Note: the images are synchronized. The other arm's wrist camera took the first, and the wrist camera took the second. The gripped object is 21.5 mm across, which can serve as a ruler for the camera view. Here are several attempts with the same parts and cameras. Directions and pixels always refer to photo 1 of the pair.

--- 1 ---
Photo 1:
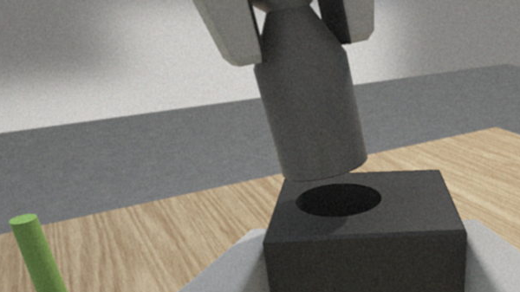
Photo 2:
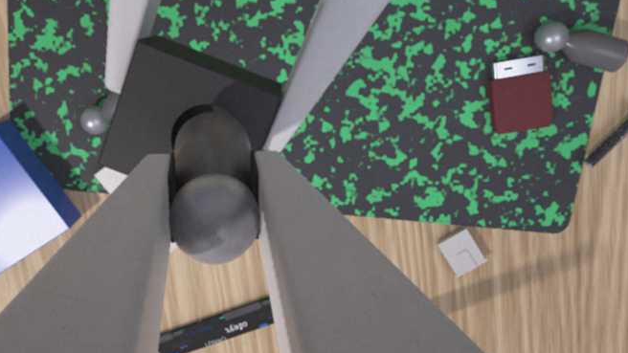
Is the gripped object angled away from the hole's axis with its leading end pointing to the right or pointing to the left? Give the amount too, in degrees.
Right, 9°
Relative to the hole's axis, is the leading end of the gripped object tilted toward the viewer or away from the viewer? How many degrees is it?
Toward, 4°

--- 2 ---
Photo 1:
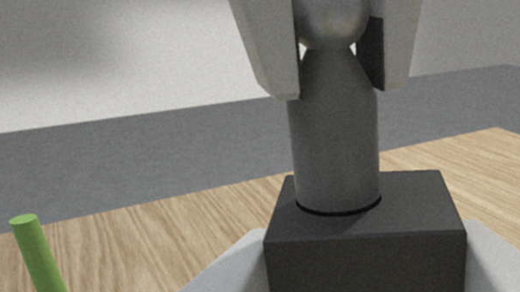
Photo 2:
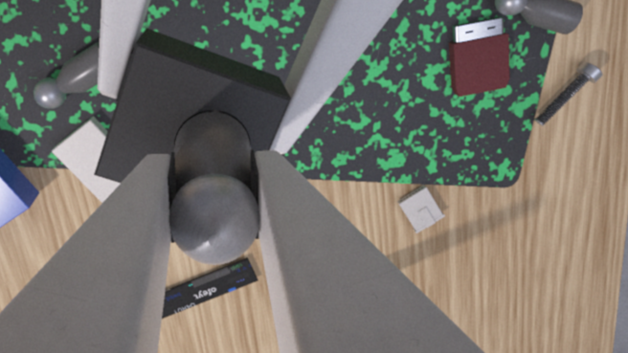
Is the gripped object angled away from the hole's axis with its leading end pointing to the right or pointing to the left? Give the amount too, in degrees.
0°
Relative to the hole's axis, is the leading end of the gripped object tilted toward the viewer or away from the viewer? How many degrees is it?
0°

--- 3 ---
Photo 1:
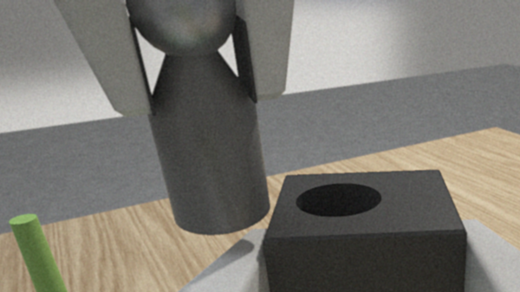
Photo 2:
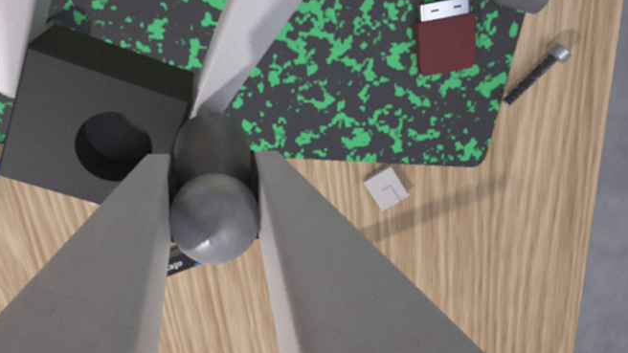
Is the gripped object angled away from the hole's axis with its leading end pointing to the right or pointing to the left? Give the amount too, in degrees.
0°
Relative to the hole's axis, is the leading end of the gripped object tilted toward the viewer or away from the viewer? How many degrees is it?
Away, 4°

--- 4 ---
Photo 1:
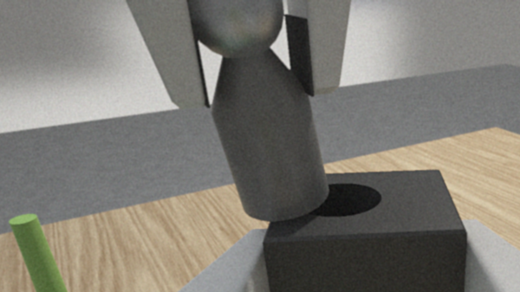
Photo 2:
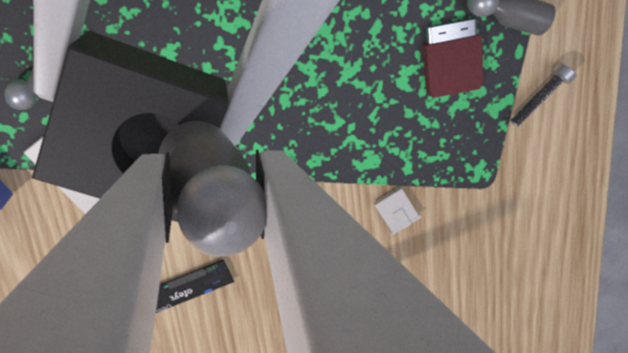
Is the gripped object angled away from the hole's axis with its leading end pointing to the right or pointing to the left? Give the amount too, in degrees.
Right, 7°
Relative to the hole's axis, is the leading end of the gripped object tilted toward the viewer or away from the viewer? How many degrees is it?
Away, 8°

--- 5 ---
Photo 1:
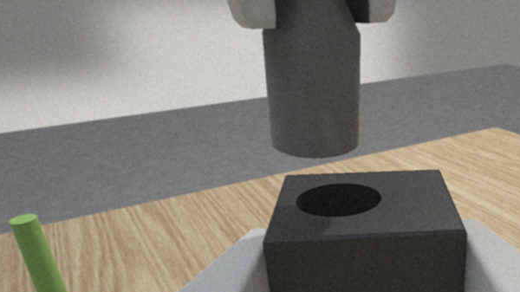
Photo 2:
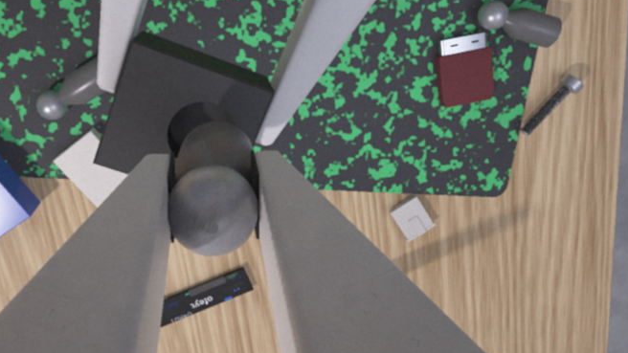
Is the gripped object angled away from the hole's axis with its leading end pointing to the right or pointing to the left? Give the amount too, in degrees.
Left, 3°
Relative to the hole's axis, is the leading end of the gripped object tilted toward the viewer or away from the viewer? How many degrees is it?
Away, 3°

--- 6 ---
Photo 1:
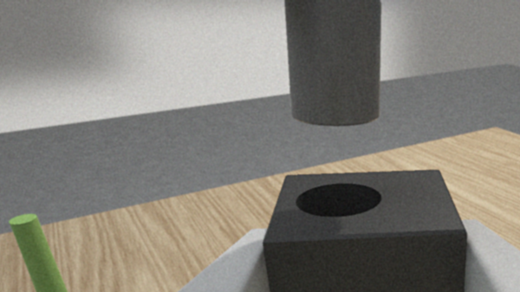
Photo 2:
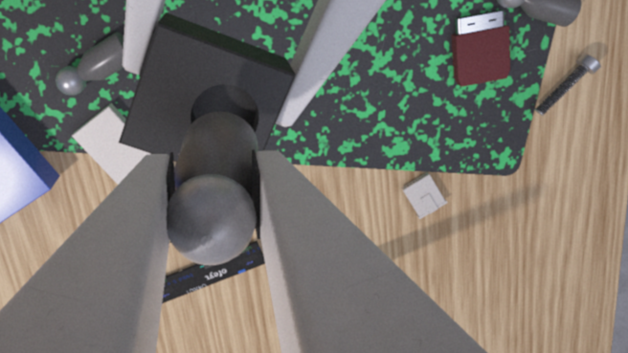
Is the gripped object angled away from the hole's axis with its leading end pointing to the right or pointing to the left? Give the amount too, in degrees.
Left, 3°
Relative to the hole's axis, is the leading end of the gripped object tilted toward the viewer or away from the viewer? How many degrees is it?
Toward, 1°
